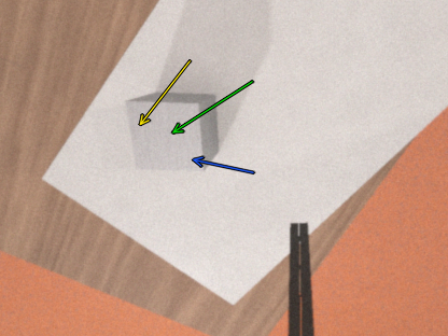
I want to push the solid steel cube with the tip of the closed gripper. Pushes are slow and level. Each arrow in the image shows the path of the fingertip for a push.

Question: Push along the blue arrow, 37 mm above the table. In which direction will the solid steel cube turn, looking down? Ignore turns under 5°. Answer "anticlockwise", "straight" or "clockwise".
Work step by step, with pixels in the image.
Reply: The push goes from [253, 172] to [193, 159].
In the image, it goes mostly left.
The center of mass is at [178, 129]. Projected to the push's height, it's at [173, 133].
The push's line passes below the center of mass.
Pushing left, below the center of mass, turns it clockwise.
Answer: clockwise
